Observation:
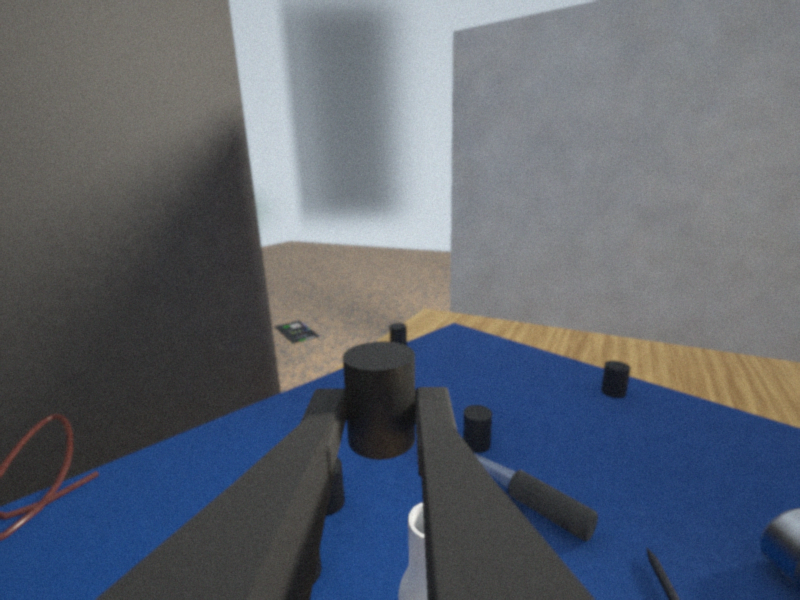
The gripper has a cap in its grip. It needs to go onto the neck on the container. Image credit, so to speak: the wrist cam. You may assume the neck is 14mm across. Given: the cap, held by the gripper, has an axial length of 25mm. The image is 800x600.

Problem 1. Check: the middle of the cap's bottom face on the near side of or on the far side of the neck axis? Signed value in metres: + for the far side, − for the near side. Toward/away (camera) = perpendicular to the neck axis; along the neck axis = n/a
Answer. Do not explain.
-0.0003
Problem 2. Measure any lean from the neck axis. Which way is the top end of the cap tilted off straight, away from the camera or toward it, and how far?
Away from the camera, 2 degrees
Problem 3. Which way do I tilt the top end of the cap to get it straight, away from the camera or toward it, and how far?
Toward the camera, 2 degrees
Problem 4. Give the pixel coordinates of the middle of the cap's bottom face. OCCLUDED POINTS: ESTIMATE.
(381, 438)
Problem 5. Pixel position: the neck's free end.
(431, 519)
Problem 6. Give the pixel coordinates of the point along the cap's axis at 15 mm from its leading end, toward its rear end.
(380, 388)
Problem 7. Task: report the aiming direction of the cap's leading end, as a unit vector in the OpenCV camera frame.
[0.02, 0.96, 0.26]
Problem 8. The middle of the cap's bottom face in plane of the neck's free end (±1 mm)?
No
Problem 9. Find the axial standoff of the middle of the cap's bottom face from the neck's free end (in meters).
0.0288
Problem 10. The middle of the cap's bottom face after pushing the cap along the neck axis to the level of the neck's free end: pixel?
(385, 521)
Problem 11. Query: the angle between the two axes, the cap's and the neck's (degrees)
2
